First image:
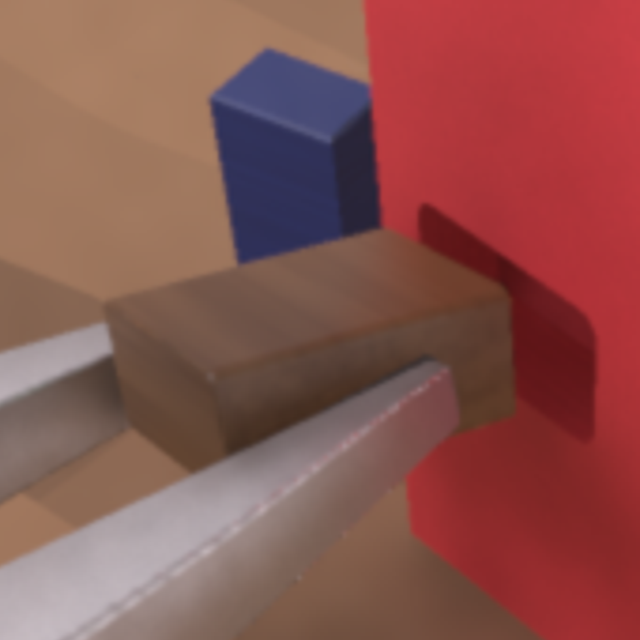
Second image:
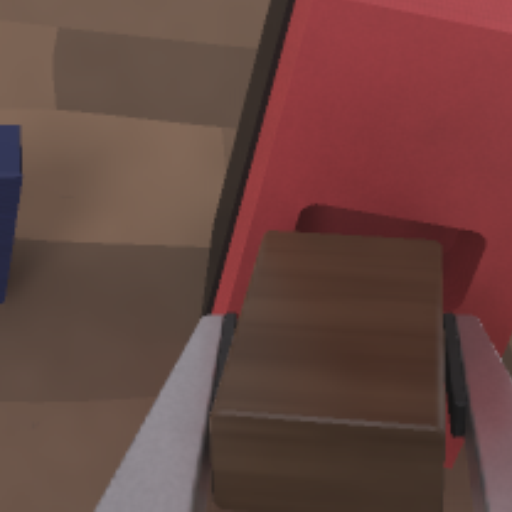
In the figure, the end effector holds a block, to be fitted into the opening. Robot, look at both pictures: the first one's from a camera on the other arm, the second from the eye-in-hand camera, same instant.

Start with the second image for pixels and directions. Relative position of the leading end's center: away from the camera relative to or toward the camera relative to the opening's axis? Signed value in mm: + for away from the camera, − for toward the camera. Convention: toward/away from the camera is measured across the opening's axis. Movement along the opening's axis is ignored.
-1.4

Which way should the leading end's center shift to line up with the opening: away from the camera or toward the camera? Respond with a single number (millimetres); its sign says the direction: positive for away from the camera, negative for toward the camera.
1.4

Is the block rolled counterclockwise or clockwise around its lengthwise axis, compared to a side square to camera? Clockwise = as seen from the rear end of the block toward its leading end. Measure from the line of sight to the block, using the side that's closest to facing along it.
counterclockwise

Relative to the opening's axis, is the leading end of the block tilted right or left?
right

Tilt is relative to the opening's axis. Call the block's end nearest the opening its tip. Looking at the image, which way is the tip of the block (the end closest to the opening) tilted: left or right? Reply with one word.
right

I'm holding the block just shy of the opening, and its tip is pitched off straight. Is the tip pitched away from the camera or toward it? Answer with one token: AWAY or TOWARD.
AWAY

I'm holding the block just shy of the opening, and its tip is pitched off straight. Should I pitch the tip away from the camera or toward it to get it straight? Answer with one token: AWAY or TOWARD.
TOWARD

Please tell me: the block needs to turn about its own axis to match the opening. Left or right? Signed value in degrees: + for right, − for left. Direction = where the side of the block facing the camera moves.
14

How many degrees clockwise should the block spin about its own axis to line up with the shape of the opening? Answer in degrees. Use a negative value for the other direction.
14
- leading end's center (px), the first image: (450, 320)
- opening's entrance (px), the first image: (506, 324)
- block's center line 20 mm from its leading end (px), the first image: (316, 359)
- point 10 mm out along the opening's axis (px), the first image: (448, 359)
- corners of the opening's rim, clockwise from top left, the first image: (416, 194), (597, 321), (593, 452), (425, 328)
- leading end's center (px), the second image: (351, 274)
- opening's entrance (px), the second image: (383, 259)
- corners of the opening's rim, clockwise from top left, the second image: (303, 200), (491, 234), (458, 313), (277, 284)
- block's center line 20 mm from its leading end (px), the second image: (340, 357)
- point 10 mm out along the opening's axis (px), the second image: (387, 303)
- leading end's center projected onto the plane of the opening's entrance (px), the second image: (350, 255)
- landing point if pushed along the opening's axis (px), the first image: (475, 306)
